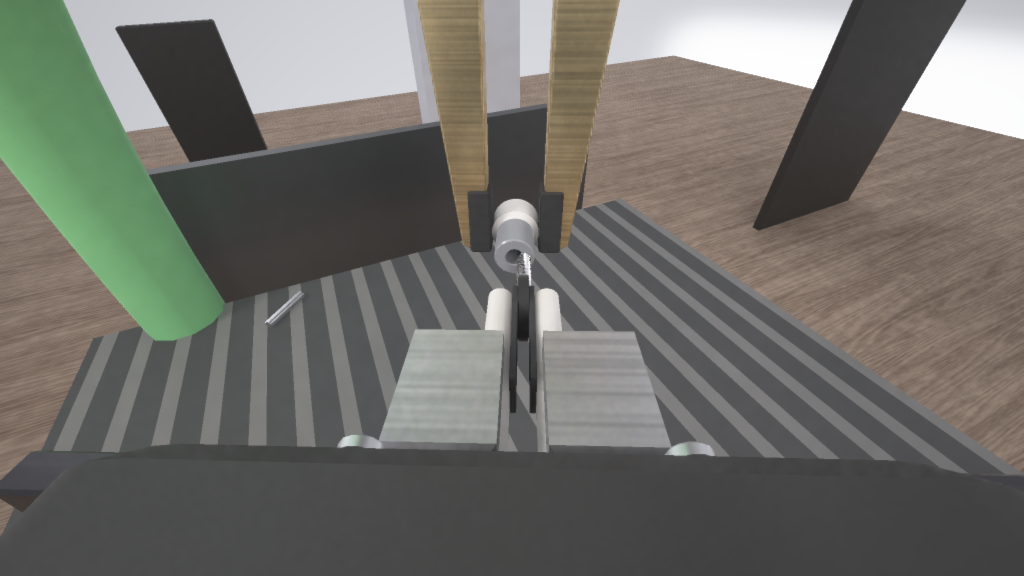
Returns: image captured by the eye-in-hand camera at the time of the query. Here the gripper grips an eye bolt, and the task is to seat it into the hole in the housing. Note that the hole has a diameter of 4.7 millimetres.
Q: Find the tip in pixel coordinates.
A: (523, 259)

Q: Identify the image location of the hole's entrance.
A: (514, 257)

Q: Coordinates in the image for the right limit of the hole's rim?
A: (522, 257)

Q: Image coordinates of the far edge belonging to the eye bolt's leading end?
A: (523, 265)

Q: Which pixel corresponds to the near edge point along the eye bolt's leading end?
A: (524, 252)

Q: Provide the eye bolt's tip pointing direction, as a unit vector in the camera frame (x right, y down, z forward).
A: [0.04, -0.59, 0.81]

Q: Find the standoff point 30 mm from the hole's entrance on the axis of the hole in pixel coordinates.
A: (511, 333)

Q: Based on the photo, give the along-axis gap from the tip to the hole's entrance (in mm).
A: 0.8

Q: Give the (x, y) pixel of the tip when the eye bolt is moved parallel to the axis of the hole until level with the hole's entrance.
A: (523, 257)

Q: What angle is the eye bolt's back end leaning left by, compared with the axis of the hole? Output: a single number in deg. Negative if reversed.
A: 0

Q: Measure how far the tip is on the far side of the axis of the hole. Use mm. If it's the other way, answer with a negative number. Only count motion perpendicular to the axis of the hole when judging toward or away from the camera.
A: -0.1
